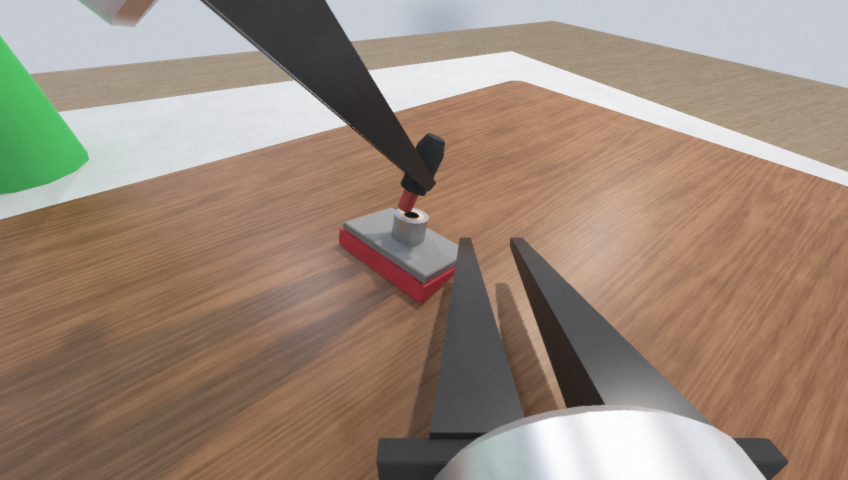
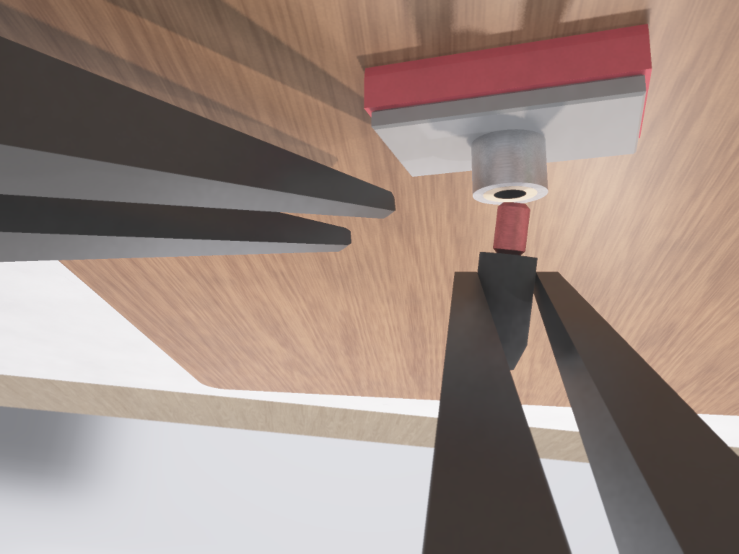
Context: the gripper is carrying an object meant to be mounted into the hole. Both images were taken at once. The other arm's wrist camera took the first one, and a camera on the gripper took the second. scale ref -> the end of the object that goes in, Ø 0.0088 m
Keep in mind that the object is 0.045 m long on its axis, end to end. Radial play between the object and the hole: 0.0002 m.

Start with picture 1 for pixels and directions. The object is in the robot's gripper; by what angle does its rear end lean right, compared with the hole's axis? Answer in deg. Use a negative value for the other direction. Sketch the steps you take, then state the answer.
Tip at (403, 209)
30 mm back along its center line: (424, 162)
If it were straight, that would be at (411, 159)
The difference has a component of 13.3 px right
At about 1.86 px/mm, that's 13.3 / 1.86 = 7.2 mm
Its rear end leans asin(7.2 / 30) = 14° that way, so its tip points left
Answer: +14
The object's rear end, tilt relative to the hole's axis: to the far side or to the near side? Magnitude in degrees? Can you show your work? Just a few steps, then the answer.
If it were straight, the object would be seen about 65° from end-on
It's seen about 66° from end-on
Its rear end leans 66 - 65 = 1° to the far side, so its tip points to the near side
Answer: far side, 1 deg
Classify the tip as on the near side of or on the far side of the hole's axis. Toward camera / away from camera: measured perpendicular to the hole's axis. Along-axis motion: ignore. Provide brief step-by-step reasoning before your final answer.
Picture 1: tip at (403, 209), hole at (411, 215)
Picture 2: tip at (514, 203), hole at (509, 194)
Let g be the gap along the axis, d the offset away from picture 1's camera, and s the offset to the right in picture 1
s ≈ -5.1 mm
In picture 1 it looks 2.4 mm out along the axis: 0.9 g + 0.44 d + 0.01 s = 2.4
In picture 2 it looks 1.1 mm across the axis (right is positive): 0.7 d - 0.71 s = 1.1
Solving: g = 4.5 mm, d = -3.6 mm
Answer: near side
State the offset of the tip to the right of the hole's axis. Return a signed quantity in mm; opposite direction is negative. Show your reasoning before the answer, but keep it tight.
Tip at (403, 209), hole at (411, 215)
Gap along the axis ≈ 4.5 mm
Pushed straight in, it lands at (402, 216)
Its miss has a component of 8.6 px left
Scale that way ≈ 1.69 px/mm
Offset = 8.6 / 1.69 = 5.1 mm
Answer: -5.1
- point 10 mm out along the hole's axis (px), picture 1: (414, 199)
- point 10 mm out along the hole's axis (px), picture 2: (511, 228)
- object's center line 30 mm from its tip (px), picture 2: (501, 313)
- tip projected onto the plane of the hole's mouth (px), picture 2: (513, 187)
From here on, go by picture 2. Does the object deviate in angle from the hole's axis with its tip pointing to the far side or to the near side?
near side
